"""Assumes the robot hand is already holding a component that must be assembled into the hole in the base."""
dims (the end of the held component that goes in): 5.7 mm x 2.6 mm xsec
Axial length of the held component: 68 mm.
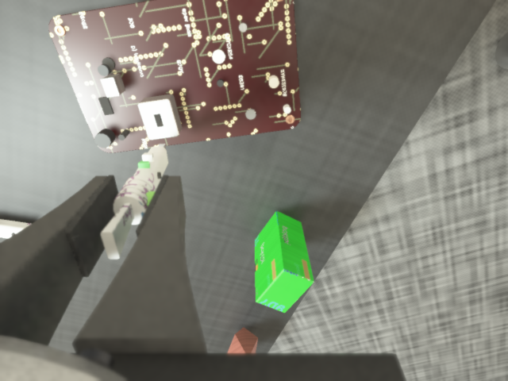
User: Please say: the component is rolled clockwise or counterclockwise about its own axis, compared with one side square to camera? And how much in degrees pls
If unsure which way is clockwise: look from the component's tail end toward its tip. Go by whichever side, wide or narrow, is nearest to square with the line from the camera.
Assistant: 33 degrees counterclockwise
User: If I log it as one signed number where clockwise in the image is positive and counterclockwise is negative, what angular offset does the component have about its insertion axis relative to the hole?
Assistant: 8°
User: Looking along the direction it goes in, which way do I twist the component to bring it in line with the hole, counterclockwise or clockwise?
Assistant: Twist it 8° counterclockwise.
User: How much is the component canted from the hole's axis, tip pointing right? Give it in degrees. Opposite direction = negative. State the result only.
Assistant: 0
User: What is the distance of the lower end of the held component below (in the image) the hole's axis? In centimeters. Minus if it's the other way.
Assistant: 1.18
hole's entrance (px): (158, 120)
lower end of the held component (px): (163, 149)
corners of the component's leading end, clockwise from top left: (159, 143), (165, 143), (167, 154), (161, 154)
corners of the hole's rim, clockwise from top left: (153, 114), (160, 113), (164, 126), (157, 127)
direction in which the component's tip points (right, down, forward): [-0.01, -0.52, 0.85]
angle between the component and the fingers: 1 degree
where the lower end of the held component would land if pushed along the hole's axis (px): (166, 144)
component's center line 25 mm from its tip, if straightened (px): (149, 174)
